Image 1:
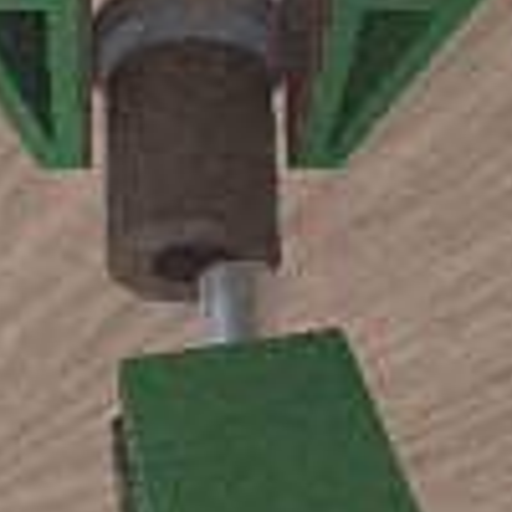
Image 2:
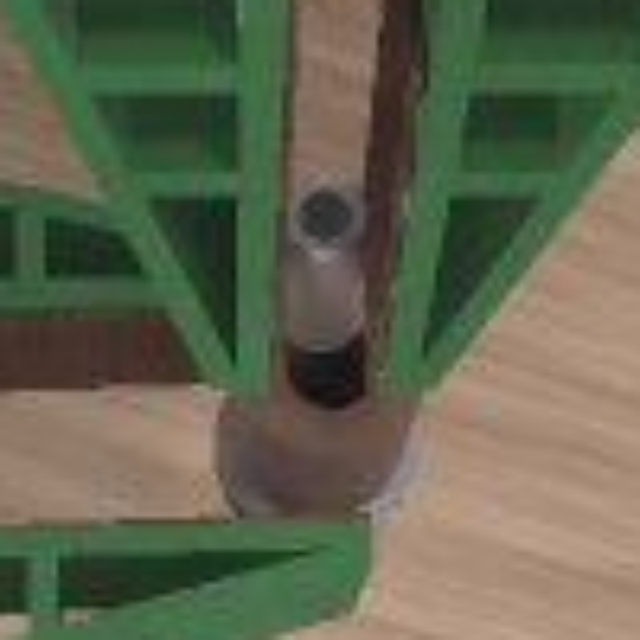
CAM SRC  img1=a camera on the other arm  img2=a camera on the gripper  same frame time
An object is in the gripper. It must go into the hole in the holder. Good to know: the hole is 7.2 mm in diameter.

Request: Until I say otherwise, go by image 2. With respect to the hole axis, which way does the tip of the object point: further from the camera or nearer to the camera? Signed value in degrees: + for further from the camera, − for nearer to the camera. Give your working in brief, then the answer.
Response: Tip at (320, 314)
10 mm back along its center line: (322, 260)
If it were straight, that would be at (328, 264)
The difference has a component of 2.8 px further from the camera
At about 12.99 px/mm, that's 2.8 / 12.99 = 0.2 mm
Its tail end leans asin(0.2 / 10) = 1° that way, so its tip points nearer to the camera
Answer: -1

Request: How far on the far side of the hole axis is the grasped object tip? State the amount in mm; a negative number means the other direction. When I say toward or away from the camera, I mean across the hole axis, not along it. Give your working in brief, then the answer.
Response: Image 2: tip at (320, 314), hole at (332, 365)
Image 1: tip at (235, 279), hole at (193, 263)
Let g be the gap along the axis, d the offset away from image 2's camera, and s the offset to the right in image 2
s ≈ -1.6 mm
In image 2 it looks 3.6 mm out along the axis: 0.34 g + 0.94 d + 0.01 s = 3.6
In image 1 it looks 1.4 mm out along the axis: 0.88 g + 0.13 d + 0.45 s = 1.4
Solving: g = 1.9 mm, d = 3.1 mm
Answer: 3.1
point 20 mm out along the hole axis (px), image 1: (197, 485)
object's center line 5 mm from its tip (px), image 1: (239, 332)
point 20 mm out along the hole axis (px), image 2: (351, 266)
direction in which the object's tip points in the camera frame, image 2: [0.04, 0.22, 0.98]
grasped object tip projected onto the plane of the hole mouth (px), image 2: (318, 323)
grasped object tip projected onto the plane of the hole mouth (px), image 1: (235, 258)
